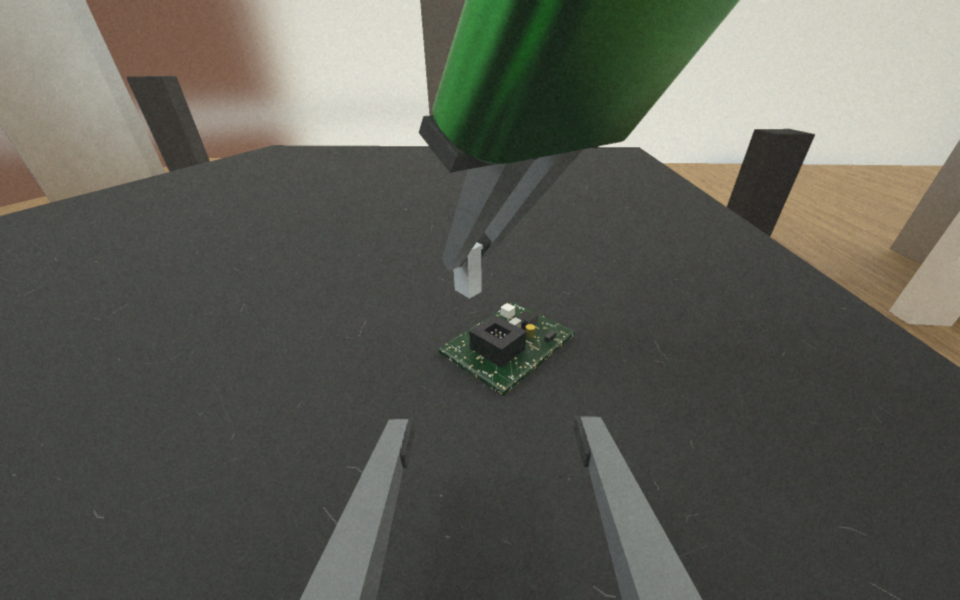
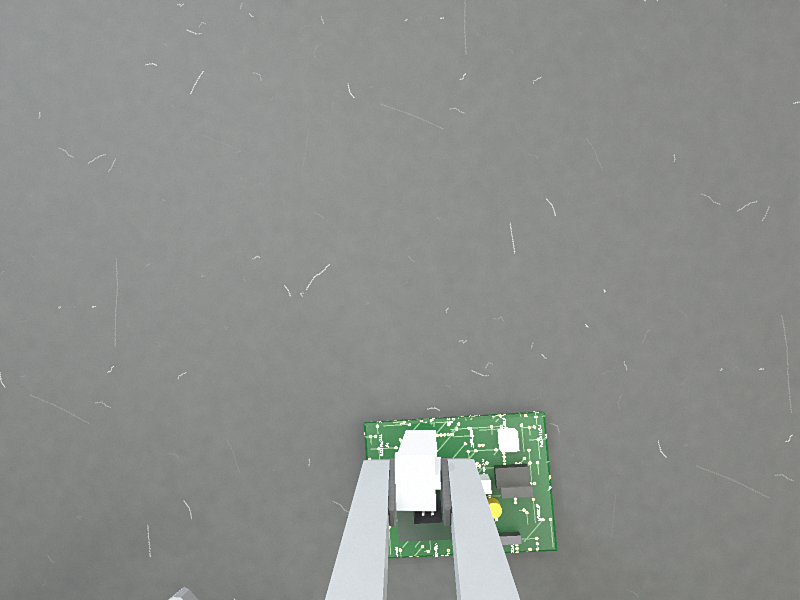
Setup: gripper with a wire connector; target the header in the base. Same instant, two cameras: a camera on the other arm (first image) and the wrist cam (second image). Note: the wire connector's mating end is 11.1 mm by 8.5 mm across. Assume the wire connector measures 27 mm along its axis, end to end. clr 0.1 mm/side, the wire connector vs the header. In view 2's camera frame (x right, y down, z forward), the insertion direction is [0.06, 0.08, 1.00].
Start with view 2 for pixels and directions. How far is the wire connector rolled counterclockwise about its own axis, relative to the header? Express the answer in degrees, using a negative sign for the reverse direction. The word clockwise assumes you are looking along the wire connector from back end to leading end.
-3

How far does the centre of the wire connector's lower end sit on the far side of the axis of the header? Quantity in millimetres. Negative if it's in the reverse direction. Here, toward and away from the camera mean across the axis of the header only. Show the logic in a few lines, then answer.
View 2: leading end at (421, 449), header at (426, 504)
View 1: leading end at (468, 291), header at (497, 330)
Let g be the gap along the axis, d the offset away from view 2's camera, and s the offset to the right in view 2
s ≈ -2.0 mm
In view 2 it looks -14.3 mm out along the axis: 0.32 g + 0.95 d + 0.02 s = -14.3
In view 1 it looks 20.2 mm out along the axis: 0.8 g - 0.43 d + 0.42 s = 20.2
Solving: g = 15.4 mm, d = -20.2 mm
Answer: -20.2

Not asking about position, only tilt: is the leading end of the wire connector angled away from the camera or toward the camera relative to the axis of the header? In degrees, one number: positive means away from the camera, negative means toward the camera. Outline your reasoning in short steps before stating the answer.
If it were straight, the wire connector would be seen about 13° from end-on
It's seen about 16° from end-on
Its back end leans 16 - 13 = 3° away from the camera, so its leading end points toward the camera
Answer: -3

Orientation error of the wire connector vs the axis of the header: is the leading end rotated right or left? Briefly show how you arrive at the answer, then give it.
Leading end at (421, 449)
20 mm back along its center line: (417, 472)
If it were straight, that would be at (420, 469)
The difference has a component of 3.3 px left
At about 4.13 px/mm, that's 3.3 / 4.13 = 0.8 mm
Its back end leans asin(0.8 / 20) = 2° that way, so its leading end points right
Answer: Right

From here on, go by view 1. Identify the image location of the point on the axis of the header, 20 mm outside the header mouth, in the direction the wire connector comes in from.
(498, 297)

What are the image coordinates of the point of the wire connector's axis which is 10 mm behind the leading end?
(467, 274)

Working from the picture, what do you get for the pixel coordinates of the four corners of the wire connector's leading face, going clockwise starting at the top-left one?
(454, 290), (467, 283), (481, 292), (469, 298)

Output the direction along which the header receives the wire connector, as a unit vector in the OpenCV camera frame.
[0.02, 0.85, 0.53]

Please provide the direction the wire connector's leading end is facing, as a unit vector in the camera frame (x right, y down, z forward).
[0.02, 0.81, 0.58]

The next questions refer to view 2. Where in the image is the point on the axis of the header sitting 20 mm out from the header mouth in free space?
(426, 530)

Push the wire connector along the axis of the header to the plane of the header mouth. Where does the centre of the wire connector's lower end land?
(422, 438)

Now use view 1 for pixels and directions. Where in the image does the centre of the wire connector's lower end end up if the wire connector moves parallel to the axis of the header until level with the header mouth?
(469, 315)
